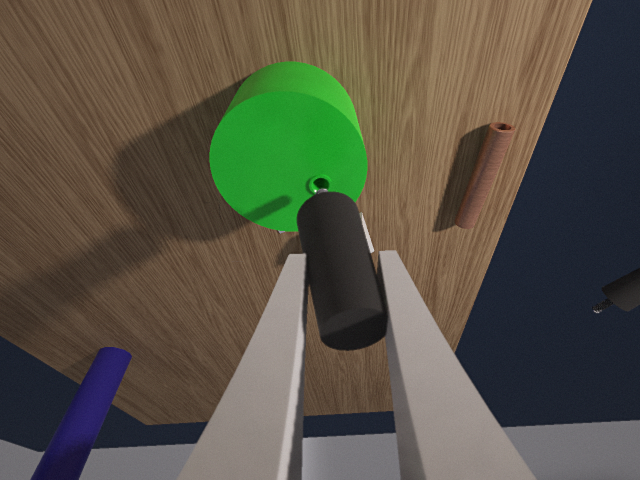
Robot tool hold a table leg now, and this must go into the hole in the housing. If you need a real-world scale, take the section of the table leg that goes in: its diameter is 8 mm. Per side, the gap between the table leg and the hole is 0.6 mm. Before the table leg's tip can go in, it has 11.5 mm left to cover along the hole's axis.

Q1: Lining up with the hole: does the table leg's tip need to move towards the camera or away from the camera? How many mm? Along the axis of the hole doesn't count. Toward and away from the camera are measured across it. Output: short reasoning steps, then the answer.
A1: Tip at [322, 194], hole at [320, 185]
Gap along the axis ≈ 11.5 mm
Pushed straight in, it lands at [321, 182]
Its miss has a component of 2.5 px towards the camera
Scale that way ≈ 1.51 px/mm
Offset = 2.5 / 1.51 = 1.7 mm
Answer: 1.7 mm away

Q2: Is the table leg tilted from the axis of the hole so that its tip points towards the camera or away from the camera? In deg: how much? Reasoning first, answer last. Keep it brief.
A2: If it were straight, the table leg would be seen about 35° from end-on
It's seen about 32° from end-on
Its back end leans 35 - 32 = 3° towards the camera, so its tip points away from the camera
Answer: 3° away
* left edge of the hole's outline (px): [312, 185]
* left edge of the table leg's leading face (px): [314, 195]
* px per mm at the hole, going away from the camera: 1.5
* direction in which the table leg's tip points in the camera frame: [-0.12, -0.63, 0.77]
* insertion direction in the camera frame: [-0.02, -0.68, 0.73]
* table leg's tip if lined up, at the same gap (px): [320, 197]
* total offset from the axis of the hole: 1.8 mm
